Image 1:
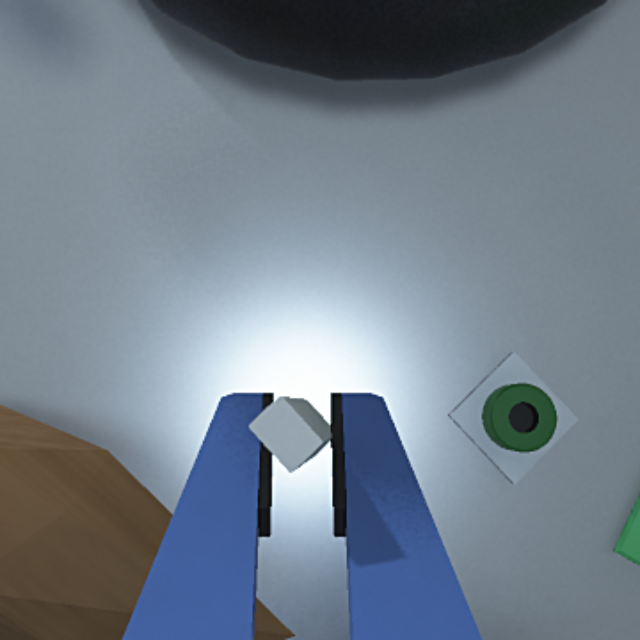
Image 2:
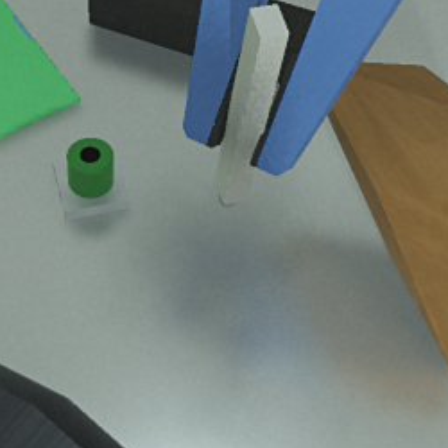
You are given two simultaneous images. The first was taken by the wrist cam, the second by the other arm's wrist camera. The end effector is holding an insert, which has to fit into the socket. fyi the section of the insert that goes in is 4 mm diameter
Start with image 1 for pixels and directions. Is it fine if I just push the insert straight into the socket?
Not yet. Swing the insert's back end 4° right, pivoting on its tip. Shift the insert 32.0 mm right and 1.3 mm toward the top of the picture. Then guide it straight in.

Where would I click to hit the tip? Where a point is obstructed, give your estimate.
(312, 427)

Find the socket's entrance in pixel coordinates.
(523, 417)

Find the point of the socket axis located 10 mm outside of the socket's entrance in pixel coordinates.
(535, 418)

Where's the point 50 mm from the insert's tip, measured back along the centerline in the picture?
(287, 433)

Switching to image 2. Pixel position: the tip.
(227, 203)

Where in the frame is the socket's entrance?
(90, 154)

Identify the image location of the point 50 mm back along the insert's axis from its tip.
(266, 33)

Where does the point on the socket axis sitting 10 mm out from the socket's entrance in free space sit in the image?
(89, 124)

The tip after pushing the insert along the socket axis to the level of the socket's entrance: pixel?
(226, 210)

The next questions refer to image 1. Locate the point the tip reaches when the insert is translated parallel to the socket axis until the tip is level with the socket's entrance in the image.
(311, 426)
